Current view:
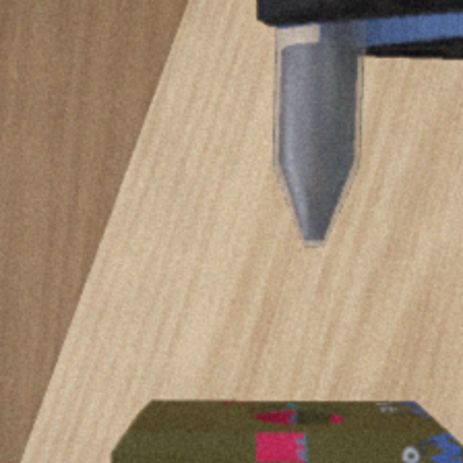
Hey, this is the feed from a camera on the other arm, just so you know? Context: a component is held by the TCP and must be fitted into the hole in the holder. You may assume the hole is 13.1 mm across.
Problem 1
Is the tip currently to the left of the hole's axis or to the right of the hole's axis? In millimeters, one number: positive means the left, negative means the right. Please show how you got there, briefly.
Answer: Tip at (313,246), hole at (298,413)
Gap along the axis ≈ 23.7 mm
Pushed straight in, it lands at (312,418)
Its miss has a component of 13.7 px to the right
Scale that way ≈ 7.17 px/mm
Offset = 13.7 / 7.17 = 1.9 mm
=> -1.9

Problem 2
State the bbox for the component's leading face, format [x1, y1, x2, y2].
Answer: [302, 246, 324, 247]

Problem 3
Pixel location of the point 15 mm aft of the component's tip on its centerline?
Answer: (316,135)

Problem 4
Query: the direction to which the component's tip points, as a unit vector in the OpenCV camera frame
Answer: [-0.02, 1.00, 0.07]

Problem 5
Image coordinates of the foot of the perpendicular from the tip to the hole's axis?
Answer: (299,246)

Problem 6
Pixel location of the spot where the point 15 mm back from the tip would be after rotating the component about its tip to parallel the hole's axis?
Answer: (314,136)

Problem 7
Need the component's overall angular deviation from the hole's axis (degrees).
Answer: 2°
